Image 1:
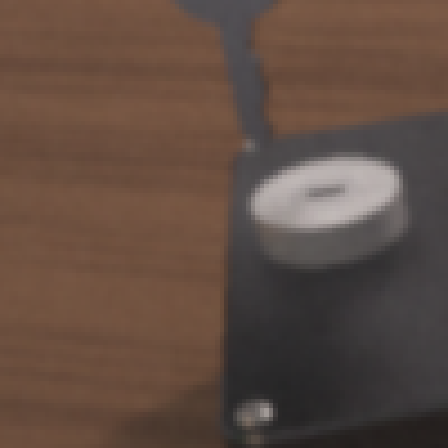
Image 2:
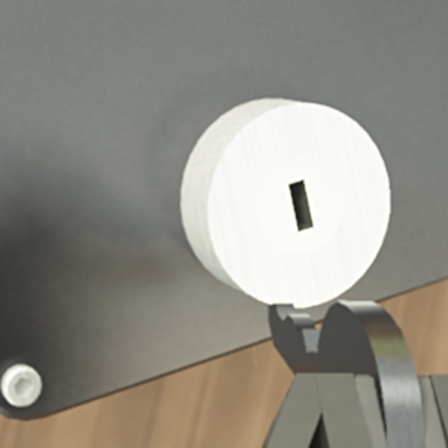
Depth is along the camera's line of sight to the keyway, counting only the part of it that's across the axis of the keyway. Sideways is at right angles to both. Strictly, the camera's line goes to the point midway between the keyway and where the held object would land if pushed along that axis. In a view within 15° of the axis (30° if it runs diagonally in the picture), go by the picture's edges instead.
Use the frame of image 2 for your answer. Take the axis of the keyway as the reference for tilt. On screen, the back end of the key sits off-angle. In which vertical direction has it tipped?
Down
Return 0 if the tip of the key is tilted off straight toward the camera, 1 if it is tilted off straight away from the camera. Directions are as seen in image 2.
1
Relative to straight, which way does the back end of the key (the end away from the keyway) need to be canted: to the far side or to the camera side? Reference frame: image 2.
Far side
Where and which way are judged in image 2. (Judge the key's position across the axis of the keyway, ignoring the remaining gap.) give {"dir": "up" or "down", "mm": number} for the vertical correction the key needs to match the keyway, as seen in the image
{"dir": "up", "mm": 13}
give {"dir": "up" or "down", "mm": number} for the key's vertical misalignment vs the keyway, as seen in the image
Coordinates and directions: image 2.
{"dir": "down", "mm": 13}
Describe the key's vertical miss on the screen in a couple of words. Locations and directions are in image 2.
Too far down
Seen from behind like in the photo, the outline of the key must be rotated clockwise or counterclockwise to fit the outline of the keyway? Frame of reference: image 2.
counterclockwise
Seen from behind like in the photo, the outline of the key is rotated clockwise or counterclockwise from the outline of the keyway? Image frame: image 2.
clockwise
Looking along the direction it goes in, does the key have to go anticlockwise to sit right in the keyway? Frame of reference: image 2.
Yes
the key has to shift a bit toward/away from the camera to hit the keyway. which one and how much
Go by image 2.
away, 2 mm
